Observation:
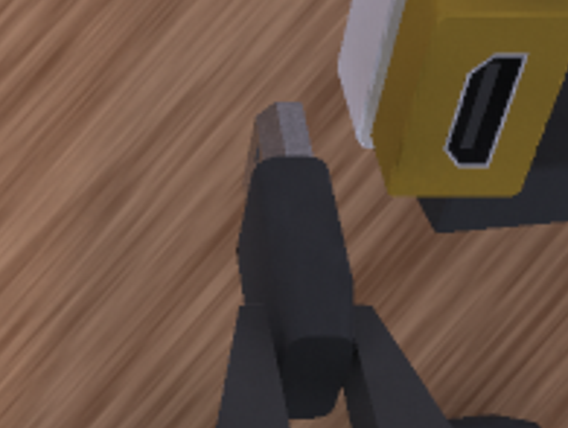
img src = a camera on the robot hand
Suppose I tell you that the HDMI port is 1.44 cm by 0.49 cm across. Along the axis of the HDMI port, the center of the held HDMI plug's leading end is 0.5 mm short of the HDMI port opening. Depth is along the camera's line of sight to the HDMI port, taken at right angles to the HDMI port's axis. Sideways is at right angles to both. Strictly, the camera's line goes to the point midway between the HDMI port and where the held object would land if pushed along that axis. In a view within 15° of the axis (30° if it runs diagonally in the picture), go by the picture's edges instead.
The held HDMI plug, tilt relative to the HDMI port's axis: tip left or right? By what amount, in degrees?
1° right
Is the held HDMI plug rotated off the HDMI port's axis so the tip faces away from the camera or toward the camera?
toward
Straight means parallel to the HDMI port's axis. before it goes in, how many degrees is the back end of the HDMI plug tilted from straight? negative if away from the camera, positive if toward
-3°
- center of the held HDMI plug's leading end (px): (269, 148)
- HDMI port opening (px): (481, 112)
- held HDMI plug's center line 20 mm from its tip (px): (294, 288)
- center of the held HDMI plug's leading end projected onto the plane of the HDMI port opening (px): (268, 145)
